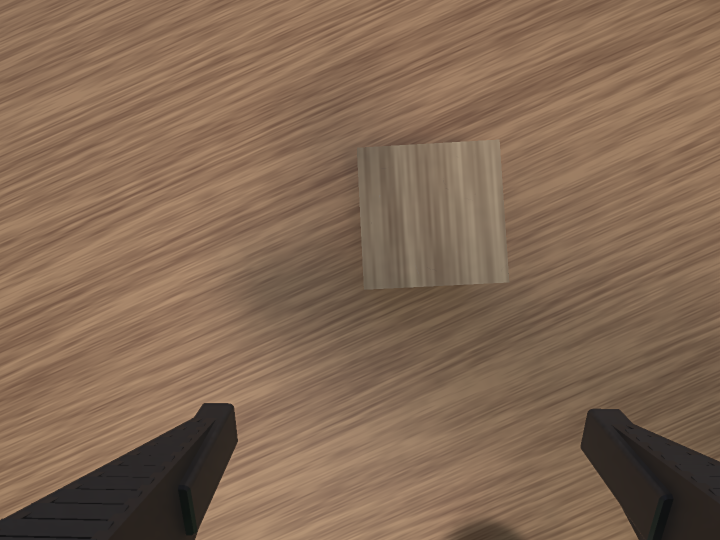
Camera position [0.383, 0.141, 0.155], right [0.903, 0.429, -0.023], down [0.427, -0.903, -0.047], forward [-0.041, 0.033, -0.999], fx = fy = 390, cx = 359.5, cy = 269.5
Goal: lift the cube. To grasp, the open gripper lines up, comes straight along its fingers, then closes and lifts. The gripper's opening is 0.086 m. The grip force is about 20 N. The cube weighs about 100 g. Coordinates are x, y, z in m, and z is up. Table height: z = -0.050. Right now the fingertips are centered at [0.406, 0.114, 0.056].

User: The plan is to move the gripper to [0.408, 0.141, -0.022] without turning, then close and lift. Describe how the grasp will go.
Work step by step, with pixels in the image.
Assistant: Open fingertips: [324, 311] and [516, 313]
Their height above the table: 0.028 m
Way in: clear.
Between the pads: nothing. They close 0.006 m to the side of it.
Answer: The fingers miss it, and close on air.

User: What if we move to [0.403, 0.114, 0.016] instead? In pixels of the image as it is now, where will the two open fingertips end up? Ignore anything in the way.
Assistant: [266, 380] and [512, 383]
